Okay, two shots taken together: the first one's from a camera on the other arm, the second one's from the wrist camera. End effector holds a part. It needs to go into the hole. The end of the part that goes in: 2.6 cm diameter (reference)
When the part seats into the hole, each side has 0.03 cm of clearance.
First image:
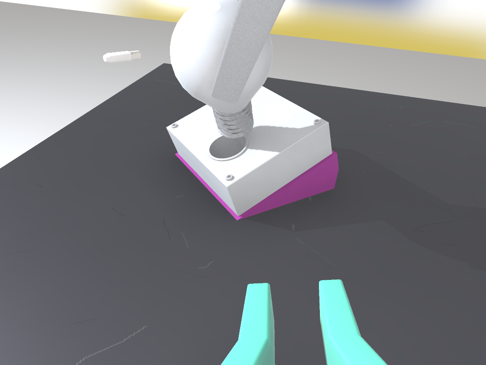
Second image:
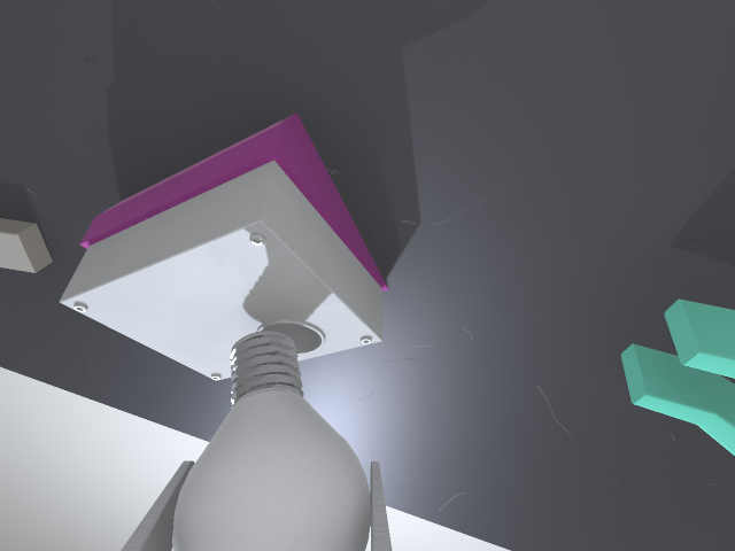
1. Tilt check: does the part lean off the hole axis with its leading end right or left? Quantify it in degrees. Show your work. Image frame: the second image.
Leading end at (264, 348)
50 mm back along its center line: (274, 479)
If it were straight, that would be at (240, 487)
The difference has a component of 32.3 px right
At about 3.18 px/mm, that's 32.3 / 3.18 = 10.2 mm
Its tail end leans asin(10.2 / 50) = 12° that way, so its leading end points left
So: 12° left

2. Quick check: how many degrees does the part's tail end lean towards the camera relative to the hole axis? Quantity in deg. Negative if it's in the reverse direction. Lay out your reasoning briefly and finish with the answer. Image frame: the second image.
If it were straight, the part would be seen about 64° from end-on
It's seen about 55° from end-on
Its tail end leans 64 - 55 = 9° closer to the camera, so its leading end points farther from the camera
So: 9

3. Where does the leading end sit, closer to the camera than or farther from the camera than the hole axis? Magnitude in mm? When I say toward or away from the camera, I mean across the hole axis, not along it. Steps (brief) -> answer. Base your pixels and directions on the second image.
The second image: leading end at (264, 348), hole at (290, 339)
The first image: leading end at (235, 125), hole at (227, 145)
Let g be the gap along the axis, d the offset away from the second image's camera, and s the offset to the right in the second image
s ≈ -10.1 mm
In the second image it looks 4.7 mm out along the axis: 0.88 g + 0.47 d + 0.01 s = 4.7
In the first image it looks 9.9 mm across the axis (right is positive): -0.93 d - 0.36 s = 9.9
Solving: g = 9.1 mm, d = -6.7 mm
So: 6.7 mm closer
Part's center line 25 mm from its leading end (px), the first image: (230, 98)
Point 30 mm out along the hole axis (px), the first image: (215, 109)
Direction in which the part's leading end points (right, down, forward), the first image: [0.12, 0.55, 0.83]
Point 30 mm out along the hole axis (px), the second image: (281, 408)
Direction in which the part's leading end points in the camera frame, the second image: [-0.23, -0.71, 0.66]
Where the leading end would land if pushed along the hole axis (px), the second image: (267, 328)
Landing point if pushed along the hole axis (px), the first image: (238, 135)
